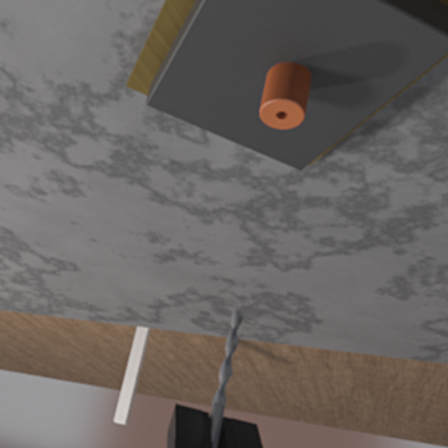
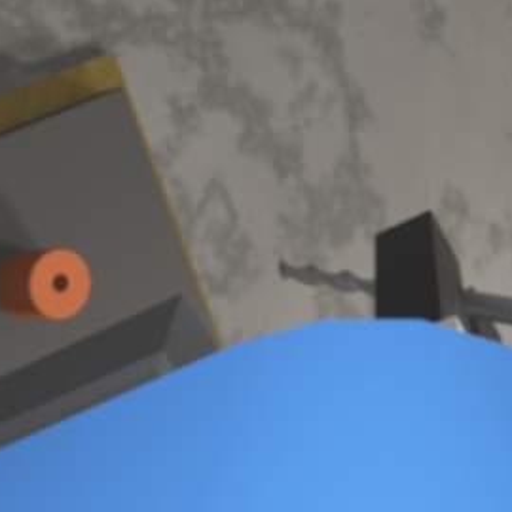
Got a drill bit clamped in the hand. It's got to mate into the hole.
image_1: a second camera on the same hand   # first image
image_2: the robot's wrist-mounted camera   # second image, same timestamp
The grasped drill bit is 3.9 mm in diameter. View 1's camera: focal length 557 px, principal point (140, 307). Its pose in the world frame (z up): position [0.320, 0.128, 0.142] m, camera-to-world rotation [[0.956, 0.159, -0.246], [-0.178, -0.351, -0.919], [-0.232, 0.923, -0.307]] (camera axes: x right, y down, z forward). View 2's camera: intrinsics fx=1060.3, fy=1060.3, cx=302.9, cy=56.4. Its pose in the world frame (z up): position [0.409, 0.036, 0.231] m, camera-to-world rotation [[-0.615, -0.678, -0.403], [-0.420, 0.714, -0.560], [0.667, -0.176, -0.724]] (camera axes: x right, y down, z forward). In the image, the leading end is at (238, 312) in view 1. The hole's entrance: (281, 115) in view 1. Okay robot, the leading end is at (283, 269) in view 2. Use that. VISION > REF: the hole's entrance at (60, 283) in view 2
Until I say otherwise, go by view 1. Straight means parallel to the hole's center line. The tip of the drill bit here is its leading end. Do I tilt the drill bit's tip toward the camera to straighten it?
Yes.
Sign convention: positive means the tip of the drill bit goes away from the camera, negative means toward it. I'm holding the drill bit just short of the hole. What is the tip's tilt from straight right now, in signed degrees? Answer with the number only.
9.2
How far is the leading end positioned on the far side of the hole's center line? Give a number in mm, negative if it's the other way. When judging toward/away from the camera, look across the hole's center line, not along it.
+3
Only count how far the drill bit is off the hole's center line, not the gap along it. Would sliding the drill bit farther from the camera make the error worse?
Yes
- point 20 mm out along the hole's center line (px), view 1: (273, 162)
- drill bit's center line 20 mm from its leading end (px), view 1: (226, 367)
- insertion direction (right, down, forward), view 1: [0.23, -0.92, 0.31]
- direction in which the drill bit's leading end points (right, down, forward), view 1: [0.26, -0.85, 0.45]
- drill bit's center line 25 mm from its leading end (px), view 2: (370, 285)
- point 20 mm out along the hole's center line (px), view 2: (106, 281)
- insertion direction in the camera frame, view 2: [-0.67, 0.18, 0.72]
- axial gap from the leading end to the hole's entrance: 76 mm
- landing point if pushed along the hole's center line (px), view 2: (72, 279)
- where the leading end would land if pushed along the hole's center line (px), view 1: (276, 119)
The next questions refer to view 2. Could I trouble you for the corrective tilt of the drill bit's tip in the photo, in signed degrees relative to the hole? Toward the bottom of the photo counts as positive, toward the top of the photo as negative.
+7.5°
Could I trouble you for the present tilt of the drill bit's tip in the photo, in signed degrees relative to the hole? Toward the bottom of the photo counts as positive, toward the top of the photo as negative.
-7.5°
